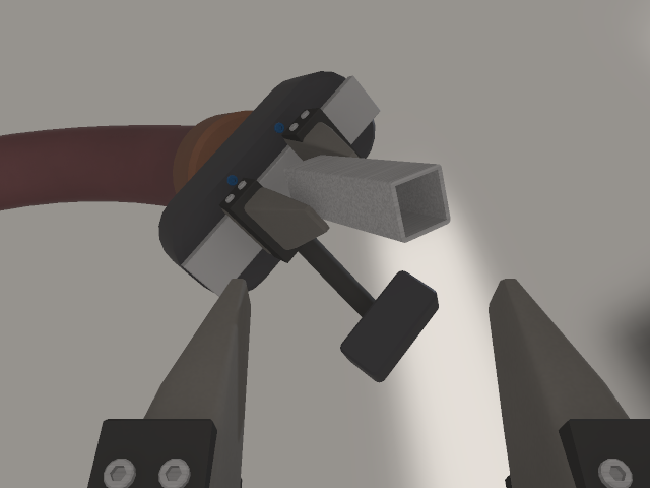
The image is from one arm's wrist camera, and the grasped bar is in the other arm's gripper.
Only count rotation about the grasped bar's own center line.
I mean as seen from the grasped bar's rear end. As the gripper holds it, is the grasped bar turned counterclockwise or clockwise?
Counterclockwise
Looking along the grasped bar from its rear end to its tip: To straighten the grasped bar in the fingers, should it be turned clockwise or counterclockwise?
Clockwise
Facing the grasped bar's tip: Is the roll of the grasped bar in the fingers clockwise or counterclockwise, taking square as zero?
Clockwise
